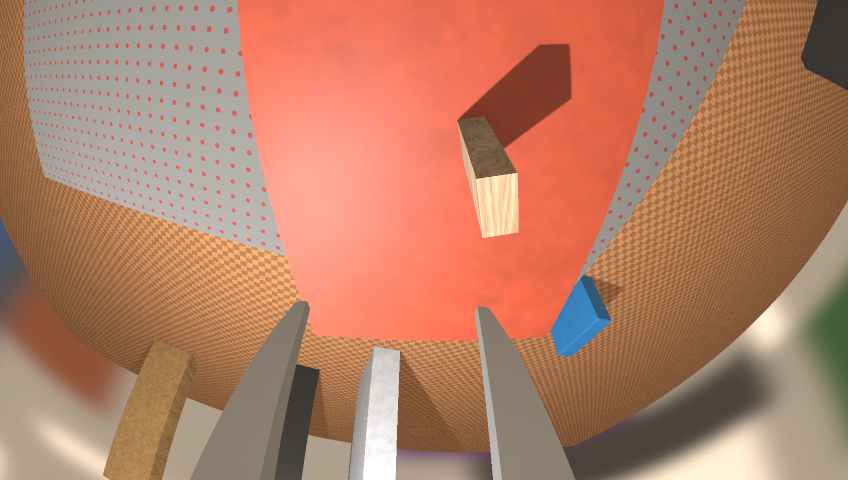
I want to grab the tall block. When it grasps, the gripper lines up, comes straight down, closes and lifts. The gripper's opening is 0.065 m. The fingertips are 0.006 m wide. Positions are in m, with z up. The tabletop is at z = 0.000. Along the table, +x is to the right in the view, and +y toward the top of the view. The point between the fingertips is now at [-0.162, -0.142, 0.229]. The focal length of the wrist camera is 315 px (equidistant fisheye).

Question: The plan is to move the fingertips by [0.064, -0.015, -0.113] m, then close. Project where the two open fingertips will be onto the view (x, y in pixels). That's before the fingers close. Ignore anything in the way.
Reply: [450, 189] and [539, 193]

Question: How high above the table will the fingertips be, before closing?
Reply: 0.116 m

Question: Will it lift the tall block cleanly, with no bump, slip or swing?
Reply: Yes.

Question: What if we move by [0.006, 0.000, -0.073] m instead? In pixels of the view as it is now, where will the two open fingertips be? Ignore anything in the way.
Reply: [352, 202] and [468, 205]

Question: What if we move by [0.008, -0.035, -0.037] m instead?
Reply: [354, 293] and [474, 295]
